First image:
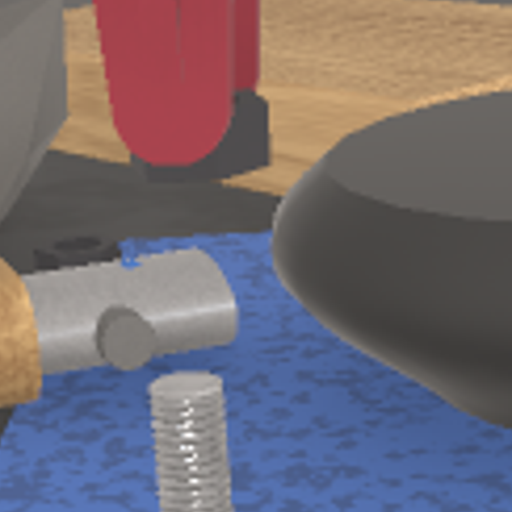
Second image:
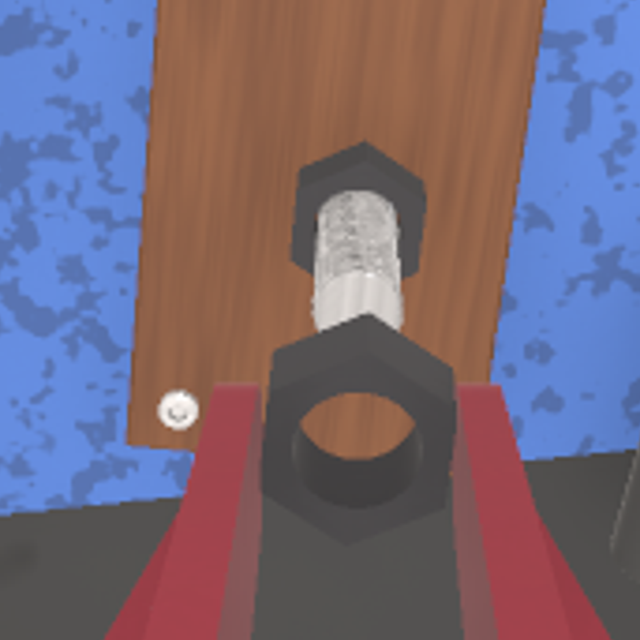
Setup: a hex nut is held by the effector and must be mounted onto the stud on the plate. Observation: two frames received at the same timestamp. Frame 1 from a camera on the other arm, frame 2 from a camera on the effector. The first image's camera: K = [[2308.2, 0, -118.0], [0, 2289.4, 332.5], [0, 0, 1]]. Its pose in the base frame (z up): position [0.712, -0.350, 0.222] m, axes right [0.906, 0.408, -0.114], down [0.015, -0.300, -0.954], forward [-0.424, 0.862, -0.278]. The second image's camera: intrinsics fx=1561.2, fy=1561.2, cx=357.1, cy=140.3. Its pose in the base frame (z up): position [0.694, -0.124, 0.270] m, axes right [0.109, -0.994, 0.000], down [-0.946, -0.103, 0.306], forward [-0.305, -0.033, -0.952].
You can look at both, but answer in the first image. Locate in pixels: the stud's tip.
(185, 382)
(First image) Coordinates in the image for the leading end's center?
(200, 167)
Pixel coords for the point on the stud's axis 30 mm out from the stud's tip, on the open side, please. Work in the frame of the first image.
(162, 104)
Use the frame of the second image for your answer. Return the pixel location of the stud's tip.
(357, 313)
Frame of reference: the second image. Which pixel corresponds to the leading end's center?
(357, 404)
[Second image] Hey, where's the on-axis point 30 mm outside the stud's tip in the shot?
(357, 495)
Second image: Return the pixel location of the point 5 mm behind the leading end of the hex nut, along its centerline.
(357, 438)
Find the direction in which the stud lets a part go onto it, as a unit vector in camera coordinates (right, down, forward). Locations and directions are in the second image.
[0.00, -0.31, 0.95]
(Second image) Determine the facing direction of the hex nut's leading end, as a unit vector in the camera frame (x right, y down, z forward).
[0.00, -0.30, 0.95]
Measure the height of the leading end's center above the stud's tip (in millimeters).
23 mm
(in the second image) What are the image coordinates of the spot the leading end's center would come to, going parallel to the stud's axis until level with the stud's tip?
(357, 277)
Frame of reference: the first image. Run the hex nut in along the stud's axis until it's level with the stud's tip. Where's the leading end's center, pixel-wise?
(217, 382)
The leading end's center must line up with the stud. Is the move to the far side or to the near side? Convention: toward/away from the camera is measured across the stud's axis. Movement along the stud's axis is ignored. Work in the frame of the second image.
Far side
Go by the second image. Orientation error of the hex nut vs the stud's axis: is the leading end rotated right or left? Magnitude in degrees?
0°
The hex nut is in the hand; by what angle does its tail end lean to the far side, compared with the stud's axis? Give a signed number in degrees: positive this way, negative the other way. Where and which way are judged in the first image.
0
